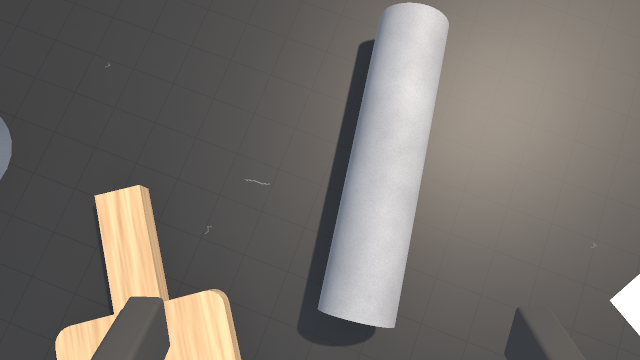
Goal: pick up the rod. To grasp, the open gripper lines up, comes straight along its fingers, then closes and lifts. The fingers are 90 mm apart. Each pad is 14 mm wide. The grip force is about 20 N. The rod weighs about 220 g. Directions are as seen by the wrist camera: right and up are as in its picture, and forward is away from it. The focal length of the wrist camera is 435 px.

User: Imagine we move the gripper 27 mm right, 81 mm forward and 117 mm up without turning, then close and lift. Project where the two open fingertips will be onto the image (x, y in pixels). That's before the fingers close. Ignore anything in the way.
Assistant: (289, 1) and (490, 7)

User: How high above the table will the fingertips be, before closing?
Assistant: 86 mm

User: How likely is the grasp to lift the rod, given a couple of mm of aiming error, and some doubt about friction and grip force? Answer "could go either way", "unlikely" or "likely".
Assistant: unlikely
